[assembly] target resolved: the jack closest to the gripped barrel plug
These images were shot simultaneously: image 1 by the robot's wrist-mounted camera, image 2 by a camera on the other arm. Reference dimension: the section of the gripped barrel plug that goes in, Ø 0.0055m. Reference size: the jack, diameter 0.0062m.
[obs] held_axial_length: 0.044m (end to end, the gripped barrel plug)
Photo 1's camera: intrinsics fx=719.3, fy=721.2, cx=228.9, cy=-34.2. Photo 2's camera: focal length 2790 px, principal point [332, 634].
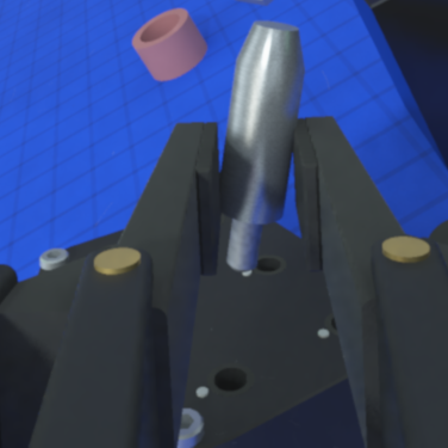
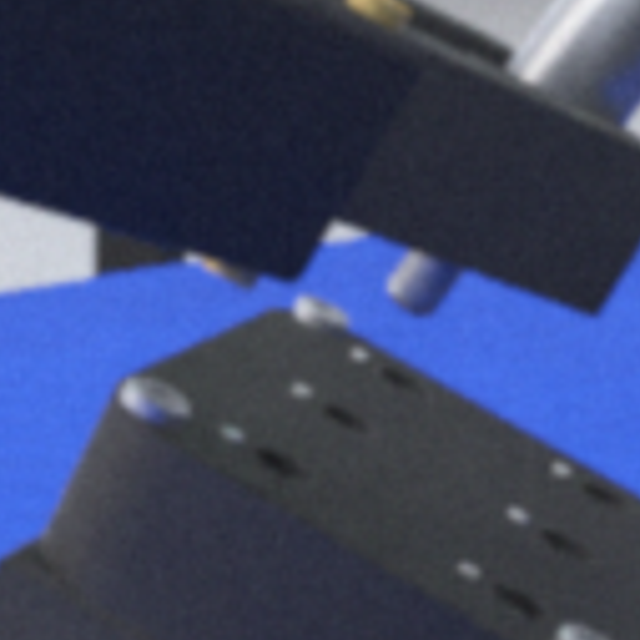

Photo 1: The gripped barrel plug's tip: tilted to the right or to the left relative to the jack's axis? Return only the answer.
Left

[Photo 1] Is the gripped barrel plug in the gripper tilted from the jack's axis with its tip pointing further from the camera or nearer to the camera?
Nearer

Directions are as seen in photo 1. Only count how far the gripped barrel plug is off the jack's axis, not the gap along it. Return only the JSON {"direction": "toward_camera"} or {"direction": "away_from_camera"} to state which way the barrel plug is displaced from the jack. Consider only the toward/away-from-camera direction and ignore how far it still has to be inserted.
{"direction": "away_from_camera"}

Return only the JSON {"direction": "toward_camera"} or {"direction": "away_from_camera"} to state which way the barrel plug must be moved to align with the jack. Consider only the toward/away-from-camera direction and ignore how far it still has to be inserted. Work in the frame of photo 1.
{"direction": "toward_camera"}

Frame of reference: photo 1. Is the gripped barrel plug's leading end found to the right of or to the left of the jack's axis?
Right

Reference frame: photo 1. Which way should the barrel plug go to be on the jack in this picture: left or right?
left
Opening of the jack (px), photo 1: [230, 379]
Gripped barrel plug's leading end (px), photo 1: [241, 266]
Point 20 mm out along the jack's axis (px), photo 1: [224, 275]
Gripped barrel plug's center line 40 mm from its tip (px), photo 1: [272, 49]
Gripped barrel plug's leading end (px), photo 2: [405, 304]
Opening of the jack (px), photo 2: [280, 464]
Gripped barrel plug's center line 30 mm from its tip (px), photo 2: [593, 60]
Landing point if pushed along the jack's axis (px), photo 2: [312, 482]
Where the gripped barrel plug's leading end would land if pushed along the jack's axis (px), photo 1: [247, 371]

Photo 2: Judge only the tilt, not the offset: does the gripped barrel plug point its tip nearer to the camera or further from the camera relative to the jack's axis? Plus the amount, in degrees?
Further, 6°

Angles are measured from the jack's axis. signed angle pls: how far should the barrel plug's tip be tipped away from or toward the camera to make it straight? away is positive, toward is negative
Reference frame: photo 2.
-6°

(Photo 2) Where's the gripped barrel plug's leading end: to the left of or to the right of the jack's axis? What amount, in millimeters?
Right, 3.6 mm
